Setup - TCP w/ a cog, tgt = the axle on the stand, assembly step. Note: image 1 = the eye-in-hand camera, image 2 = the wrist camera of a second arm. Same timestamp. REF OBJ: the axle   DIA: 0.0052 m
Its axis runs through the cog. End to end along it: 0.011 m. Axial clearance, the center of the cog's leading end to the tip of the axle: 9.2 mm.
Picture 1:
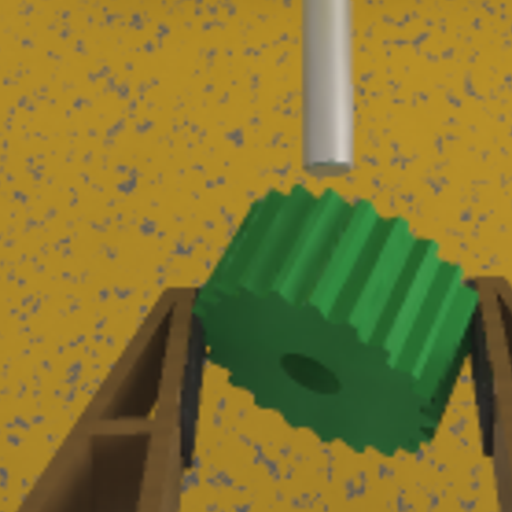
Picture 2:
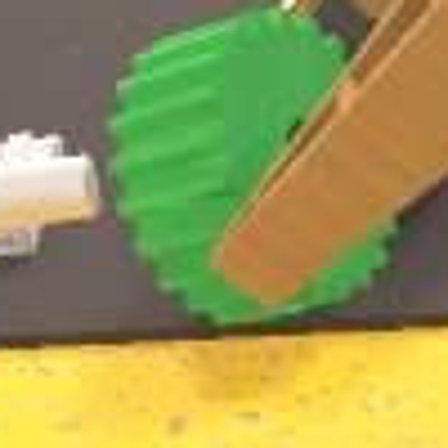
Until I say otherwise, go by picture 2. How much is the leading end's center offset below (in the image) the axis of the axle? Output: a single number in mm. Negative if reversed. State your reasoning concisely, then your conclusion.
Leading end at (208, 182), axle at (93, 185)
Gap along the axis ≈ 9.2 mm
Pushed straight on, it lands at (102, 197)
Its miss has a component of 12.8 px down in the image
Scale that way ≈ 11.85 px/mm
Offset = 12.8 / 11.85 = 1.1 mm
Answer: 1.1
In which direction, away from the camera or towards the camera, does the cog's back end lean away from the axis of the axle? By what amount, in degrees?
Towards, 32°
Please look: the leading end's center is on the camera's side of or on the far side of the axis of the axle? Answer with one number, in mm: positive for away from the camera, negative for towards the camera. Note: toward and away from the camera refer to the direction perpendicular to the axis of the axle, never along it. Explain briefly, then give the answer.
Picture 2: leading end at (208, 182), axle at (93, 185)
Picture 1: leading end at (361, 271), axle at (328, 171)
Let g be the gap along the axis, d the offset away from picture 2's camera, and s the offset downward in picture 2
s ≈ 1.1 mm
In picture 2 it looks 9.7 mm out along the axis: 0.99 g + 0.16 d = 9.7
In picture 1 it looks 3.1 mm across the axis (right is positive): 0.92 d - 0.39 s = 3.1
Solving: g = 9.2 mm, d = 3.8 mm
Answer: 3.8
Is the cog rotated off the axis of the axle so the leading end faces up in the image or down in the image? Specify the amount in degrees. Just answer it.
Down, 6°
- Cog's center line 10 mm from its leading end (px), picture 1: (316, 361)
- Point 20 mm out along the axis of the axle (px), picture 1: (331, 388)
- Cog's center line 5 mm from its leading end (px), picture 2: (252, 170)
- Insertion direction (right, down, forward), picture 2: [-0.99, 0.13, 0.00]
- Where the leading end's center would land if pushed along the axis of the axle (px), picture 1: (358, 177)
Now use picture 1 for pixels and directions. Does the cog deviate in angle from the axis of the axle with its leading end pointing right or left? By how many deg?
Right, 26°
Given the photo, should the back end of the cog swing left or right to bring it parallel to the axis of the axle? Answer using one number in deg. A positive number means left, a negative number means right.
-26
